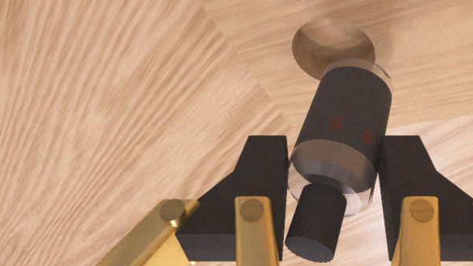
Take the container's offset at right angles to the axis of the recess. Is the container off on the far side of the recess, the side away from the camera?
Yes

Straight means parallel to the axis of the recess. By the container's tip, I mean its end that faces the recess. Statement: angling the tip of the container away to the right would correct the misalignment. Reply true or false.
false

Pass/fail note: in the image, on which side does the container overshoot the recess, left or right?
Right

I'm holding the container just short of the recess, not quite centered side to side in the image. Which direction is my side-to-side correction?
Leftward.
